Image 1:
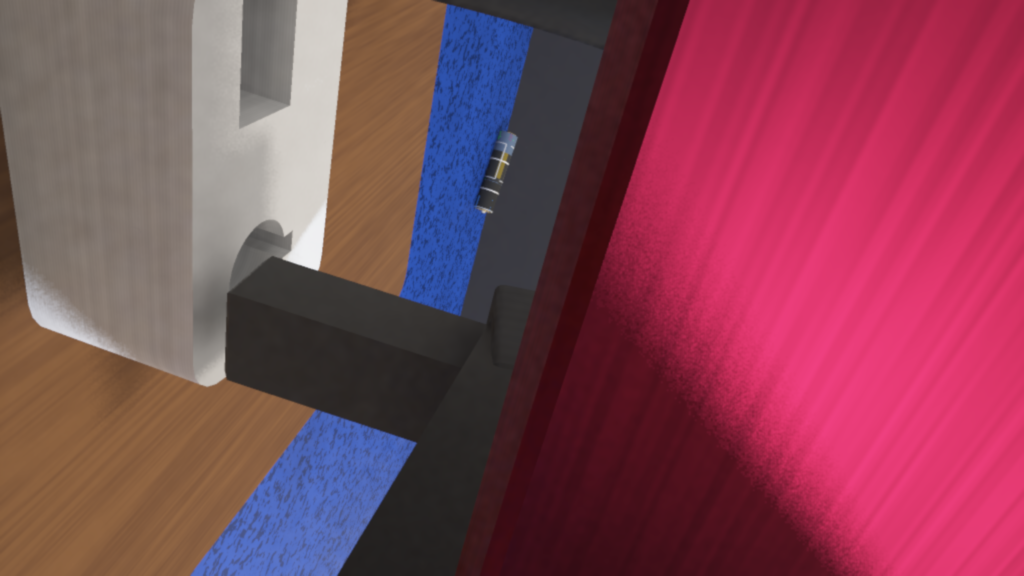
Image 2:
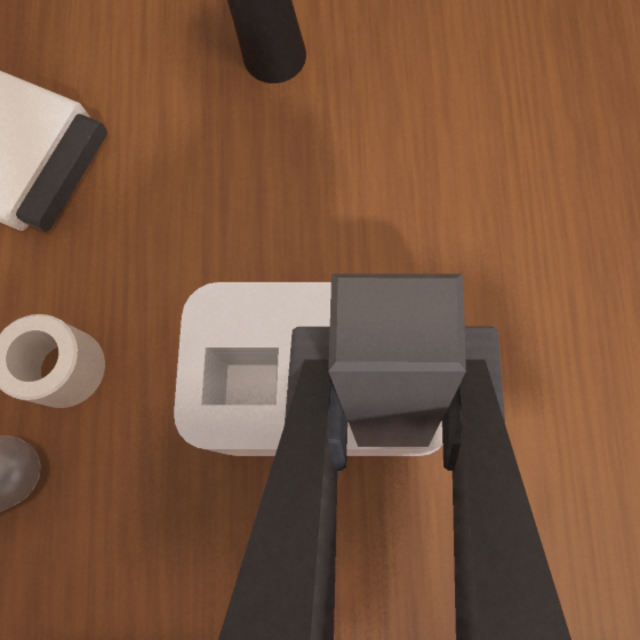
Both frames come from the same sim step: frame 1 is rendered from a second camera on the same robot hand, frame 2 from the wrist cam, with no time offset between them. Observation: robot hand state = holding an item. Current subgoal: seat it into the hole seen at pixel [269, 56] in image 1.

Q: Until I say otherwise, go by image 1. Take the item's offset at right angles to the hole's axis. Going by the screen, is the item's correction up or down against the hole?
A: The correction is up on the screen.
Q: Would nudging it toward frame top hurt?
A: No
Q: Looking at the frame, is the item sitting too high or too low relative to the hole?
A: Too low
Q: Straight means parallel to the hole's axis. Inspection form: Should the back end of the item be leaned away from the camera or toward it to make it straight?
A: The back end should be leaned 2° toward the camera.
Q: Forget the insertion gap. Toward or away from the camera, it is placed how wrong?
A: Too far away from the camera
